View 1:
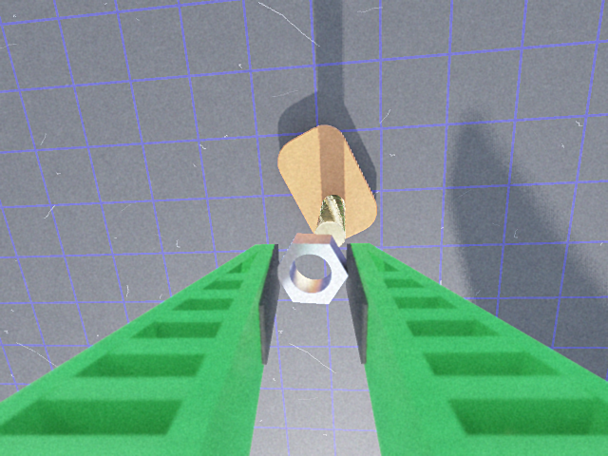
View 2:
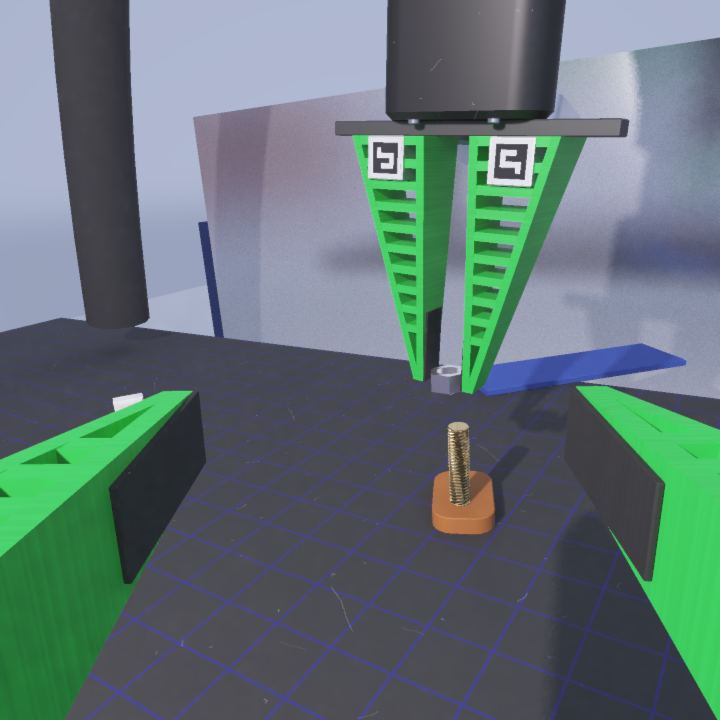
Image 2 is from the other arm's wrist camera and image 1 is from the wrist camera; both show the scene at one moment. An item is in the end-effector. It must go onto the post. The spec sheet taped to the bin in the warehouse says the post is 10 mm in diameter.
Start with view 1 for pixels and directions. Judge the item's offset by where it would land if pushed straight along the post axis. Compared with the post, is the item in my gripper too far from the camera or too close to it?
It's too far from the camera.
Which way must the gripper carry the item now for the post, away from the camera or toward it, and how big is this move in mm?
Toward the camera, 1.6 mm.
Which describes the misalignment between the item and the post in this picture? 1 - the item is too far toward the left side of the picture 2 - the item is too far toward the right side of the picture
1
